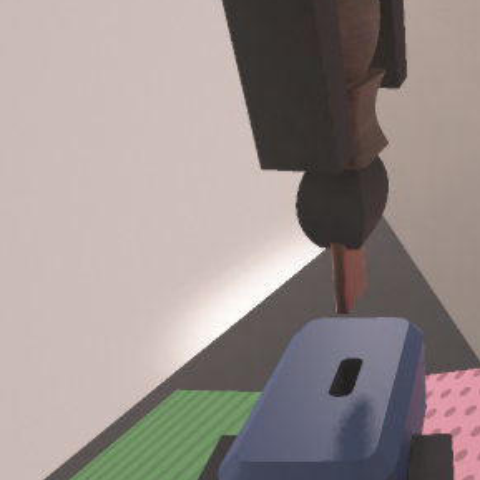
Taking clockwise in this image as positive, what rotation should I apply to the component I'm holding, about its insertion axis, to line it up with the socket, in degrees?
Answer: -7°
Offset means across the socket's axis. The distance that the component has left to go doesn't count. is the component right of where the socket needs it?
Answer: yes
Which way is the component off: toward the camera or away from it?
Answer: Away from the camera, 7.0 mm.
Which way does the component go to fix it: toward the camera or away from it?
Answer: Toward the camera, 7.0 mm.
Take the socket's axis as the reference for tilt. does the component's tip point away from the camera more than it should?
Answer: yes
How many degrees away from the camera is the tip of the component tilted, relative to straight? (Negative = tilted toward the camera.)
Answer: 4°
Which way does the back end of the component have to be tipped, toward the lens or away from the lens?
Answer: Away from the lens
